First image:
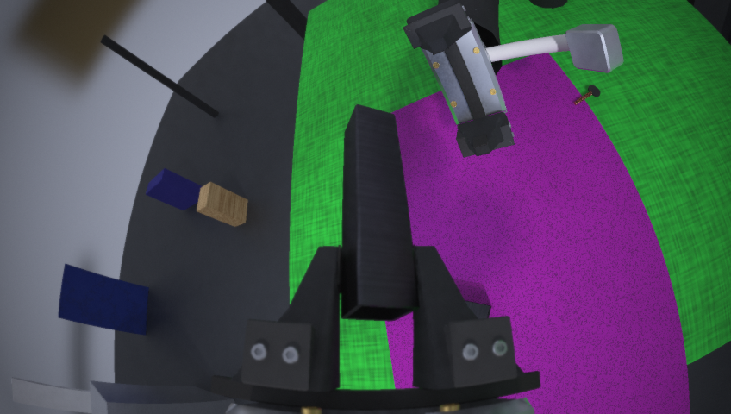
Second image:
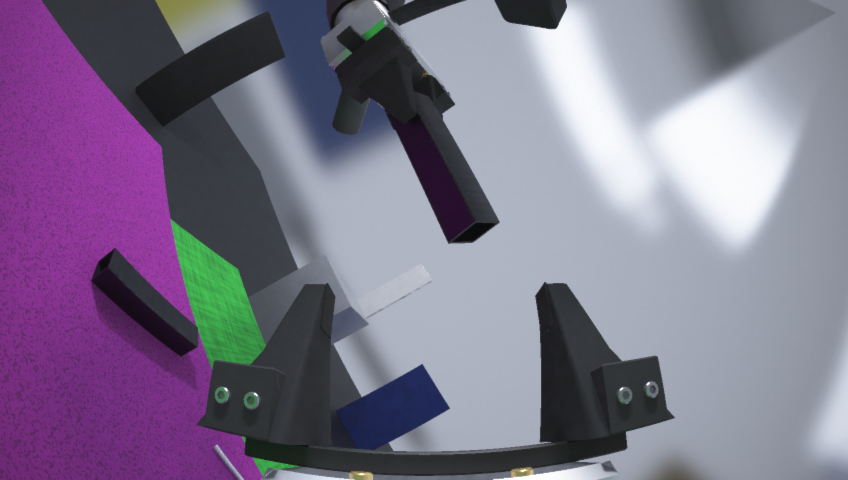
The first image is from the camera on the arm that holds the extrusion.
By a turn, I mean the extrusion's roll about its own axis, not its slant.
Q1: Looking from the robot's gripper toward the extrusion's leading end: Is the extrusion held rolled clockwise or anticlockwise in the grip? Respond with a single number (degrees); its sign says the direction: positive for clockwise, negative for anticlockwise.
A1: 19.4

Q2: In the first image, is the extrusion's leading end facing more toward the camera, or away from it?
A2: Away
